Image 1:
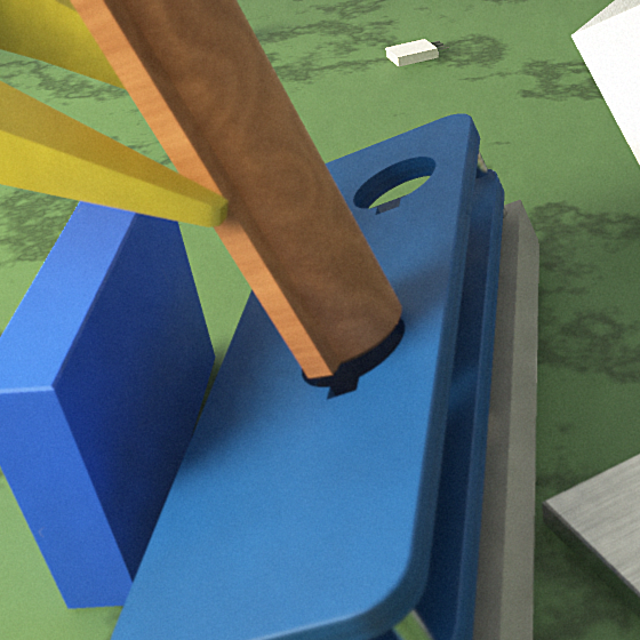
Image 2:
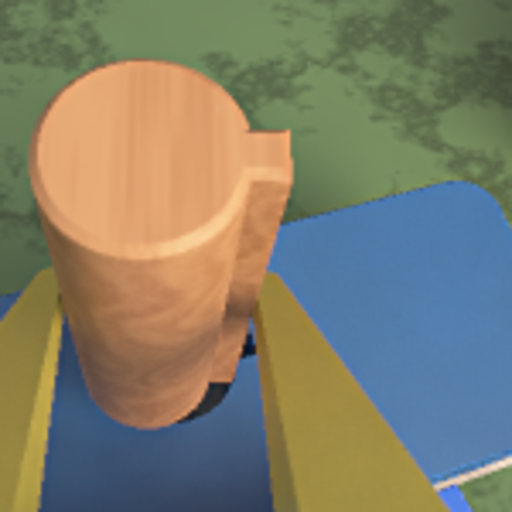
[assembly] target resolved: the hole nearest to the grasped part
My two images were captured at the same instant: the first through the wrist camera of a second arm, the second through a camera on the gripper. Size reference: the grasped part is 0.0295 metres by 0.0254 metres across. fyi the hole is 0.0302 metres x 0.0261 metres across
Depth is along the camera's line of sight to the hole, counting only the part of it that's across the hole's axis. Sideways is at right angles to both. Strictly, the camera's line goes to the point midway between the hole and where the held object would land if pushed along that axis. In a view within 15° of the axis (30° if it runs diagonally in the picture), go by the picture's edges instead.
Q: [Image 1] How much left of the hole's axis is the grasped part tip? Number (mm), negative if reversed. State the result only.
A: -1.9
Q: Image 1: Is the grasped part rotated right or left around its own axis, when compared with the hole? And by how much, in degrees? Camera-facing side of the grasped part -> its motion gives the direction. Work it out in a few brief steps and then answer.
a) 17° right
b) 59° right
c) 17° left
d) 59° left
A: Across its tip, its midline runs from (315, 340) to (394, 327)
Matched to the hole, that would run from (310, 348) to (398, 318)
So it's rolled about 17° left
Final answer: c
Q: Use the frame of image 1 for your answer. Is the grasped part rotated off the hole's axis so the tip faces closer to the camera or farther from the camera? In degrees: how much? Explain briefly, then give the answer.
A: Tip at (353, 334)
50 mm back along its center line: (240, 139)
If it were straight, that would be at (239, 142)
The difference has a component of 2.2 px farther from the camera
At about 1.42 px/mm, that's 2.2 / 1.42 = 1.5 mm
Its rear end leans asin(1.5 / 50) = 2° that way, so its tip points closer to the camera
Final answer: Closer, 2°
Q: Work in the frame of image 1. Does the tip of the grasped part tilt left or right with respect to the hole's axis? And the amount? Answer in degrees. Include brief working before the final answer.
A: Tip at (353, 334)
50 mm back along its center line: (240, 139)
If it were straight, that would be at (239, 142)
The difference has a component of 2.6 px right
At about 4.95 px/mm, that's 2.6 / 4.95 = 0.5 mm
Its rear end leans asin(0.5 / 50) = 1° that way, so its tip points left
Final answer: Left, 1°
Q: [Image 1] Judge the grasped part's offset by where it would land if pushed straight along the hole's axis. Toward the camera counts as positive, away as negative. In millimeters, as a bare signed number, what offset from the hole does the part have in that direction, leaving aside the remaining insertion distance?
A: -4.9
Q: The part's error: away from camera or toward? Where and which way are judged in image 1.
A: Away from the camera.
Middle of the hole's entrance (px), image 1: (352, 348)
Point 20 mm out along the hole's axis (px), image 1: (309, 277)
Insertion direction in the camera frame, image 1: [0.39, 0.72, 0.58]
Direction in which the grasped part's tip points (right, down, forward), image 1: [0.39, 0.74, 0.55]
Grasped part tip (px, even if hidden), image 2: (147, 367)
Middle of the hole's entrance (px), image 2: (172, 359)
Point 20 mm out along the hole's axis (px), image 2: (177, 329)
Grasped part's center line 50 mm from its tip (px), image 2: (144, 281)
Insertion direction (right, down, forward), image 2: [-0.05, 0.40, 0.92]
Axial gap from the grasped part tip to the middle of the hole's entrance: 0.5 mm
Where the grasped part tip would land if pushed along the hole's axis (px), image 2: (147, 368)
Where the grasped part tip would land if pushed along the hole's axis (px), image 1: (355, 335)
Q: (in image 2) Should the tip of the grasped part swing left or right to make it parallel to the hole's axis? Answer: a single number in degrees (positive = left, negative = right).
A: 2
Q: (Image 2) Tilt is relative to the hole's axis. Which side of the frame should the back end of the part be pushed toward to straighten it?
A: Right
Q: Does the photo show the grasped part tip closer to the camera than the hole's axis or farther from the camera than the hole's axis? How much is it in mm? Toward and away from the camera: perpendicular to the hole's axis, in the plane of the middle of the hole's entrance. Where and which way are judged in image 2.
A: Closer, 2.4 mm
